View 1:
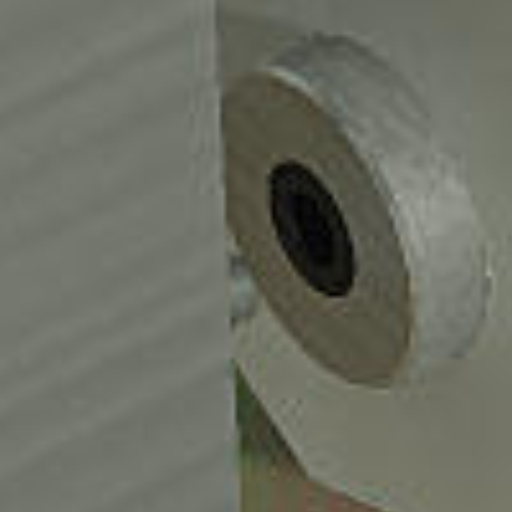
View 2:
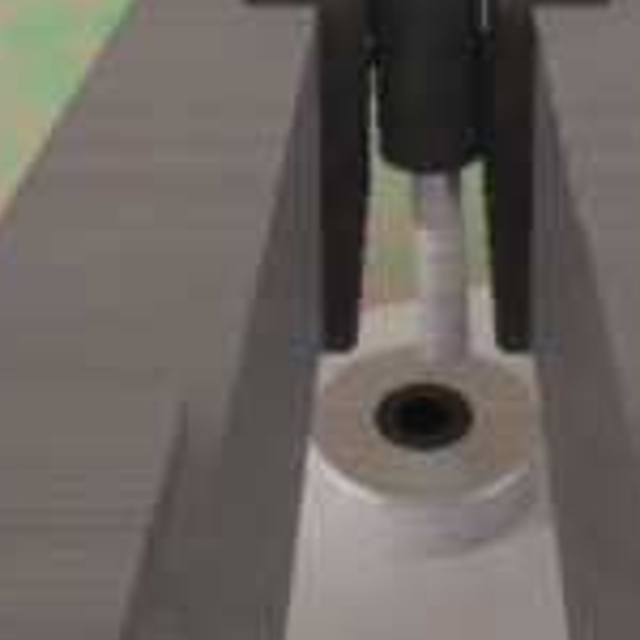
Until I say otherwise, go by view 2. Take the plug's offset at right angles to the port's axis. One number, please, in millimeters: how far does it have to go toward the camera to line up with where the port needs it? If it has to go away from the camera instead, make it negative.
+3 mm

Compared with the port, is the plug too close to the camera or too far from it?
Too far

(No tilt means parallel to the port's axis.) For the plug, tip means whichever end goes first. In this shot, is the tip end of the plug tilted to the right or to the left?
It's tilted to the right.

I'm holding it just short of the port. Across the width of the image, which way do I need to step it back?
To the left.
